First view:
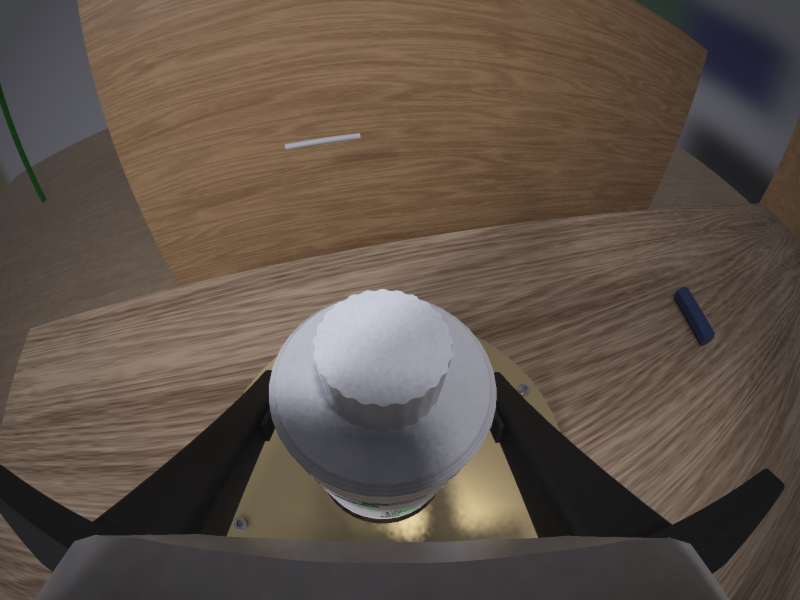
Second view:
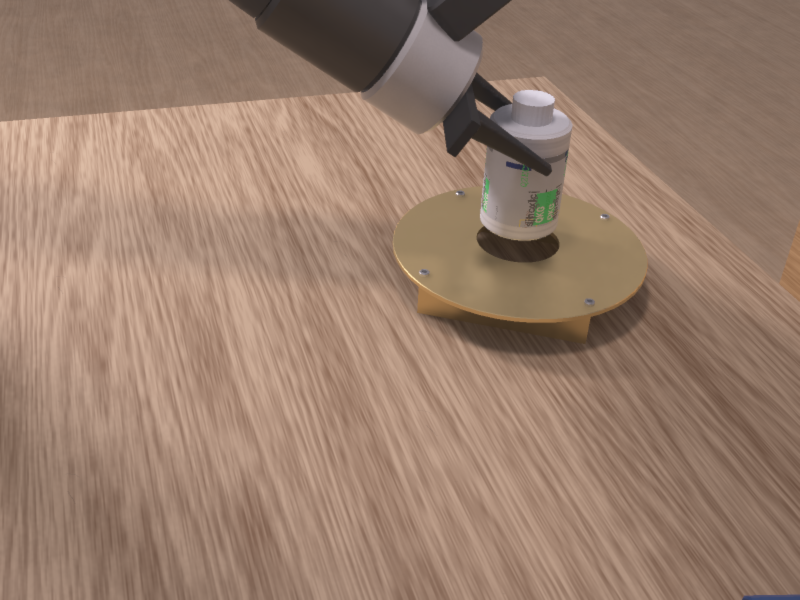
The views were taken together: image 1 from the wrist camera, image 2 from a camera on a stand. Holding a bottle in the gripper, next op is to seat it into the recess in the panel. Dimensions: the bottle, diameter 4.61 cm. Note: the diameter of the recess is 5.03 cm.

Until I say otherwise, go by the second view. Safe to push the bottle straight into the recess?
Yes. It's lined up and straight, so slide it straight in.
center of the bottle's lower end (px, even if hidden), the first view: (382, 458)
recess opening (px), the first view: (382, 463)
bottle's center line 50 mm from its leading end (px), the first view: (382, 408)
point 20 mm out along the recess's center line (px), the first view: (382, 450)
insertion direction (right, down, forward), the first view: [-0.02, 0.66, 0.75]
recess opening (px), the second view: (517, 240)
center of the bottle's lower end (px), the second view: (518, 222)
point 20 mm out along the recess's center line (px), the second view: (521, 211)
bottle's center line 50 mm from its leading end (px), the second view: (527, 145)
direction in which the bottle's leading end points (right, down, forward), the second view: [-0.04, 0.82, 0.57]
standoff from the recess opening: 12.5 mm
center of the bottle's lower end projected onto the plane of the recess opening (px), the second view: (515, 240)
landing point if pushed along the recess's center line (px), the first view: (382, 466)
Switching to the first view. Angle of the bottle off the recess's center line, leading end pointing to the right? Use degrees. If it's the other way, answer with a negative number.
0
